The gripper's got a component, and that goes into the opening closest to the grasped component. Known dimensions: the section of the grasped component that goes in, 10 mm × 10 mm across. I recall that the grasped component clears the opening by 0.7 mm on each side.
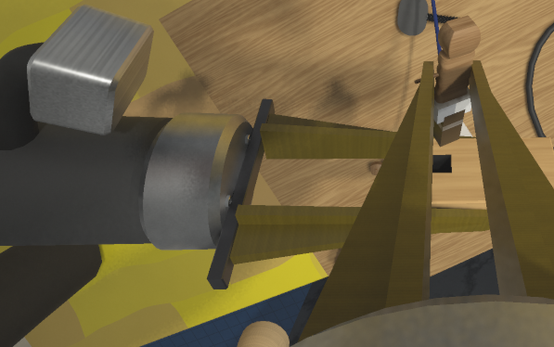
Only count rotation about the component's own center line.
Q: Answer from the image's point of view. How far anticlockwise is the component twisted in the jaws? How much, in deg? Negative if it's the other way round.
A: 28
